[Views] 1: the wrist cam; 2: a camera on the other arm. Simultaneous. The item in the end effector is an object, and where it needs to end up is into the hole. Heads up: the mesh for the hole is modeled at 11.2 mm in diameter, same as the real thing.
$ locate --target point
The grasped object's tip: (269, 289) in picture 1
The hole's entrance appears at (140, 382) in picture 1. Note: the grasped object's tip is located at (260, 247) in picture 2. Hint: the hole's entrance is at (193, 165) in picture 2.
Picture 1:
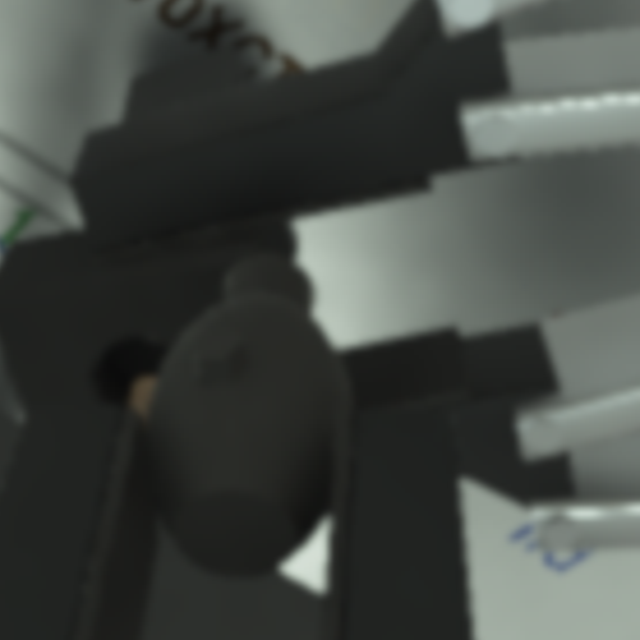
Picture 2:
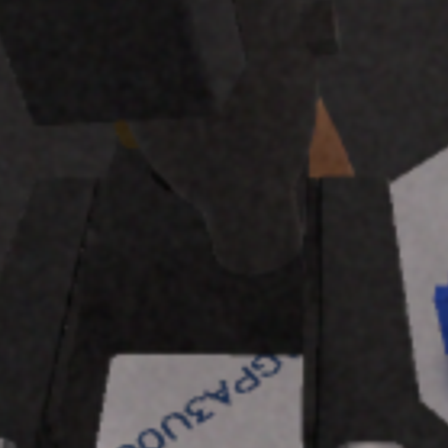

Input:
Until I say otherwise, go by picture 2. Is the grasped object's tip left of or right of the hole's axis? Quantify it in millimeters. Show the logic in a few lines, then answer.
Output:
Leading end at (260, 247), hole at (193, 165)
Gap along the axis ≈ 0.9 mm
Pushed straight in, it lands at (260, 253)
Its miss has a component of 59.5 px right
Scale that way ≈ 8.26 px/mm
Offset = 59.5 / 8.26 = 7.2 mm
Answer: right, 7.2 mm
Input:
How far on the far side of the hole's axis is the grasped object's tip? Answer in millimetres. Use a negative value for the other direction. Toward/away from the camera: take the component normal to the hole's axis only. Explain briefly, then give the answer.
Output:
Picture 2: leading end at (260, 247), hole at (193, 165)
Picture 1: leading end at (269, 289), hole at (140, 382)
Let g be the gap along the axis, d the offset away from picture 2's camera, and s the offset to the right in picture 2
s ≈ 7.2 mm
In picture 2 it looks -9.8 mm out along the axis: 0.84 g + 0.55 d - 0.02 s = -9.8
In picture 1 it looks 9.7 mm across the axis (right is positive): -0.75 d - 0.66 s = 9.7
Solving: g = 1.1 mm, d = -19.3 mm
Answer: -19.3
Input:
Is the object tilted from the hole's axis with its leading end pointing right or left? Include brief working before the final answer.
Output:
Leading end at (260, 247)
10 mm back along its center line: (241, 174)
If it were straight, that would be at (256, 173)
The difference has a component of 14.8 px left
At about 9.31 px/mm, that's 14.8 / 9.31 = 1.6 mm
Its back end leans asin(1.6 / 10) = 9° that way, so its leading end points right
Answer: right
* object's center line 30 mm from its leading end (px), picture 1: (243, 474)
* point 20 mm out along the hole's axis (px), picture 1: (104, 478)
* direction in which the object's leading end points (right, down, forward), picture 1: [0.04, -0.73, 0.68]
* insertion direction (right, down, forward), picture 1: [0.07, -0.61, 0.79]
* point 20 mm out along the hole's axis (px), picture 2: (182, 25)
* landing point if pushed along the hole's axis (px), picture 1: (270, 285)
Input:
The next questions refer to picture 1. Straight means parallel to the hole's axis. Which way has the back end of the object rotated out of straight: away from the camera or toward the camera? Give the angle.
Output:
Away from the camera, 8°
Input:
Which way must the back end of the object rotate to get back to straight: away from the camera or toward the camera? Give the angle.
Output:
Toward the camera, 8°
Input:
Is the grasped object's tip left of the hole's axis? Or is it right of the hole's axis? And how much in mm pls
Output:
right, 10.7 mm
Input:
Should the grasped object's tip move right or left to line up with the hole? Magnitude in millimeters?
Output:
left, 10.7 mm
